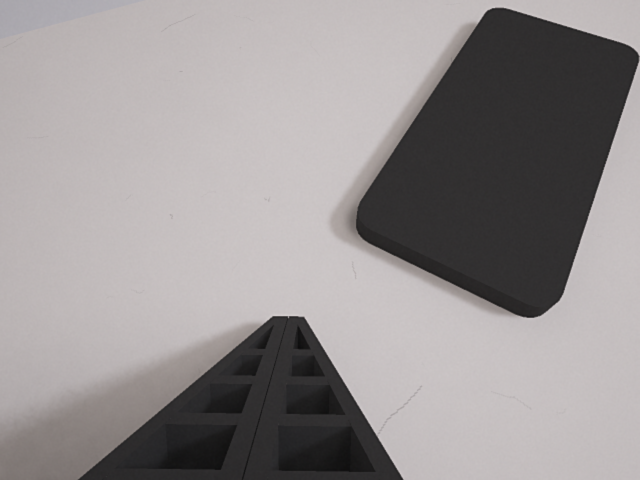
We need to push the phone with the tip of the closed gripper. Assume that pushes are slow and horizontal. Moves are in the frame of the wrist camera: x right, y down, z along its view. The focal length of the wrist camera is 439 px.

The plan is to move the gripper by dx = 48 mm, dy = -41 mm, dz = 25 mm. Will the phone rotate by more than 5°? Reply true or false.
false

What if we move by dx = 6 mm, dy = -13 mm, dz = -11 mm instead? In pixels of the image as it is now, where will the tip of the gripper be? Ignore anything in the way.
(306, 291)
